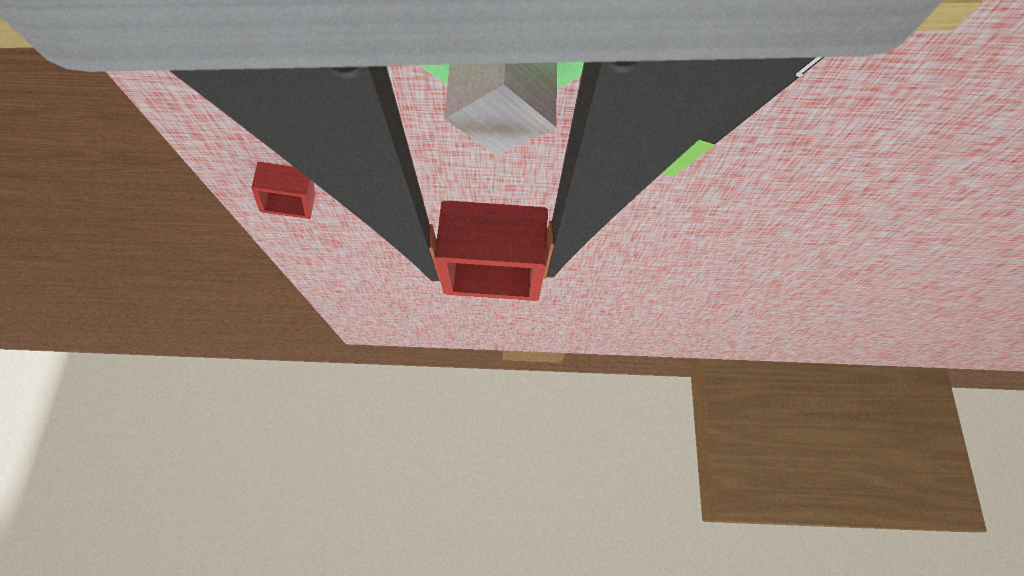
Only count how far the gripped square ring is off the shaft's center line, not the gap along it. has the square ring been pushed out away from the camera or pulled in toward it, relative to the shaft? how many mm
pushed out away from the camera, 20 mm
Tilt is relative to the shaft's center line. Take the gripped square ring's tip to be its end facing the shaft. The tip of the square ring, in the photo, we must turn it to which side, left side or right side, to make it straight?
left
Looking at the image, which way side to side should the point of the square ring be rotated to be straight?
Left
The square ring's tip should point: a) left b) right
a
